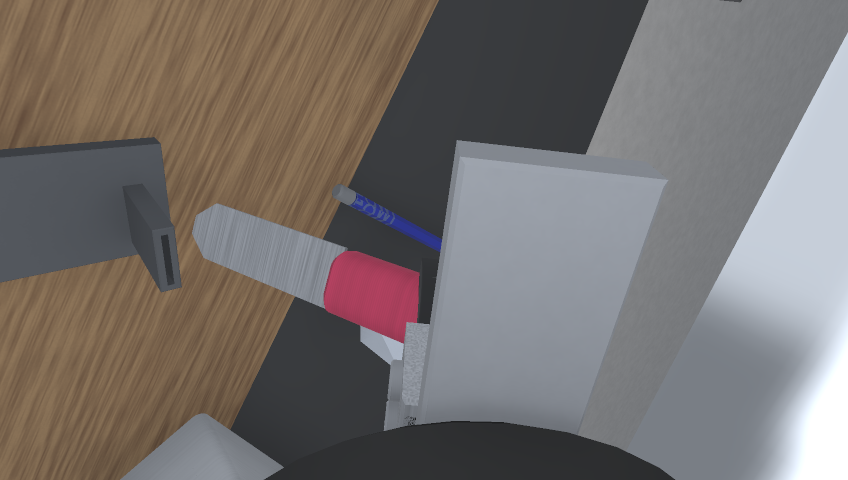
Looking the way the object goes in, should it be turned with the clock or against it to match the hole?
Against it

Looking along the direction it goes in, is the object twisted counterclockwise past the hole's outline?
No.

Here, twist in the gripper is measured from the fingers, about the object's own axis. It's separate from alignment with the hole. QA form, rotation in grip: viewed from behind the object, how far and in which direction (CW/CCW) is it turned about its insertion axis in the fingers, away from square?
23° CW

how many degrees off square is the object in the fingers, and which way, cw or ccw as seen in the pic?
23° cw

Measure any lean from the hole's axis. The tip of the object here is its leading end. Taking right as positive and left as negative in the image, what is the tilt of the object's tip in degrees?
-20°

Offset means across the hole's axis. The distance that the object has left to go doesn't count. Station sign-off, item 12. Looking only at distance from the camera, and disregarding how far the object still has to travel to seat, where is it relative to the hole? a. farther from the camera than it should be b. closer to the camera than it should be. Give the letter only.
b

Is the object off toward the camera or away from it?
toward

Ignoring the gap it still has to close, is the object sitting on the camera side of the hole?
Yes

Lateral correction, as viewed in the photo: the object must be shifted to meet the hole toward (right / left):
Left

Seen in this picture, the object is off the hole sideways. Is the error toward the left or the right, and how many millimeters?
Toward the right, 13.2 mm

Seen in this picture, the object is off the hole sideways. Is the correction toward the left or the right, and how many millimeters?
Toward the left, 13.2 mm
